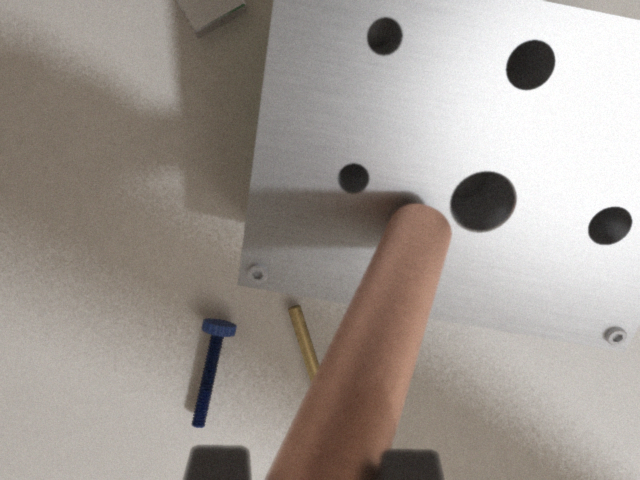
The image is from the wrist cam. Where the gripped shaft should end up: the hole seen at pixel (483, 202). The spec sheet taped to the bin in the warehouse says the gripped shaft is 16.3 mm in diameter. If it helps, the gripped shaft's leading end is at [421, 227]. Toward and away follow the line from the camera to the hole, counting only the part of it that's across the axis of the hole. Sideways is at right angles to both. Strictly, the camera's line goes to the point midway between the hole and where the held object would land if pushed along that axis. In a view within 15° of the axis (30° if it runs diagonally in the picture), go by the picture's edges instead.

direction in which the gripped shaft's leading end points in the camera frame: [0.35, -0.54, 0.76]
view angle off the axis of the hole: 26°
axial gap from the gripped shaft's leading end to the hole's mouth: 3.6 mm
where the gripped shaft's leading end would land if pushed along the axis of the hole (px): [419, 222]
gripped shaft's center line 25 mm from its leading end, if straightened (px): [437, 274]
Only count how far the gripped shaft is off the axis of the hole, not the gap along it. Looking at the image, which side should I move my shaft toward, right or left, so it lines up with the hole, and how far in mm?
Right, 17.0 mm
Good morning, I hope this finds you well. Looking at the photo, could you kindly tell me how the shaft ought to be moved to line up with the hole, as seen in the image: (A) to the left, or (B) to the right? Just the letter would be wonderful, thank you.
B
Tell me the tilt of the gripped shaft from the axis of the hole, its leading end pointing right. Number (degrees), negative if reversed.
+21
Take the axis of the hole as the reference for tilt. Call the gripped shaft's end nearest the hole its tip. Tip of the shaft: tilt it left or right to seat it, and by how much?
Left by 21°
